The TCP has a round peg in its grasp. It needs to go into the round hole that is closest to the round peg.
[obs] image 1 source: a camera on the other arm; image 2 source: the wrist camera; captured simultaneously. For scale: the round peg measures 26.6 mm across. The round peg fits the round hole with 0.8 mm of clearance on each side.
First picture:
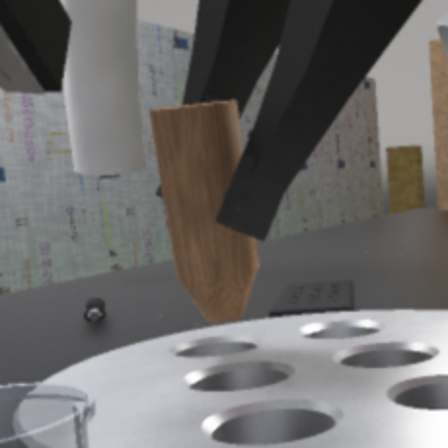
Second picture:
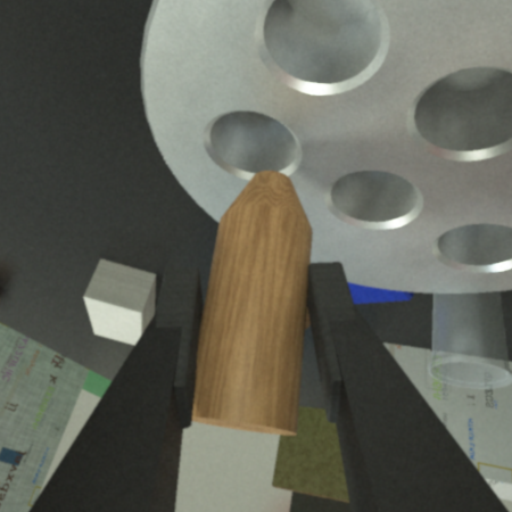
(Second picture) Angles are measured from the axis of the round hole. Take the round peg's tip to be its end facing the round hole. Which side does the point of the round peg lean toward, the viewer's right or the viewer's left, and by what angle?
The viewer's left, 5.5°

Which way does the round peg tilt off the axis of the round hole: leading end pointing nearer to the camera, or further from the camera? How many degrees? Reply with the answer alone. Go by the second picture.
nearer, 5.5°

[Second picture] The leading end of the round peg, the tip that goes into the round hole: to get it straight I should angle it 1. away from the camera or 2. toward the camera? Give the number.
1

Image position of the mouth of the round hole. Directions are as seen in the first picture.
(216, 345)

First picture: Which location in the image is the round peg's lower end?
(224, 316)

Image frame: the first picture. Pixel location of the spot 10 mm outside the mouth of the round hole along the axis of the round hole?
(213, 316)

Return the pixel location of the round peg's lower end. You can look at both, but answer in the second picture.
(272, 181)

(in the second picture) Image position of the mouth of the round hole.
(251, 149)

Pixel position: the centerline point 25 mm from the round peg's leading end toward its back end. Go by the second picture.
(261, 258)

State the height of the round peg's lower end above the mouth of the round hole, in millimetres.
11.1 mm

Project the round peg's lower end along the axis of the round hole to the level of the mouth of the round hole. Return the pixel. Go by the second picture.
(278, 154)

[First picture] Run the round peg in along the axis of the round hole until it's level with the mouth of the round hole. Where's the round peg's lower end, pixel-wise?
(227, 349)

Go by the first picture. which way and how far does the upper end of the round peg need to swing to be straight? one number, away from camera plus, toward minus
+7.0°

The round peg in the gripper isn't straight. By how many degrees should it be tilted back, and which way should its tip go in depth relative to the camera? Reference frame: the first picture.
7.0°, tip toward the camera

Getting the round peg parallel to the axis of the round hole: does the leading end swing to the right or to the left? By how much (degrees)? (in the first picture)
left, 3.2°

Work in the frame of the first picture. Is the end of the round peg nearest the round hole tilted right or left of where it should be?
right

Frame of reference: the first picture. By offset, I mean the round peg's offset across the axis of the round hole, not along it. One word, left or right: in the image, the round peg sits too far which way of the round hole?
right

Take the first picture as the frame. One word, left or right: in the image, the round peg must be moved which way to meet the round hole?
left
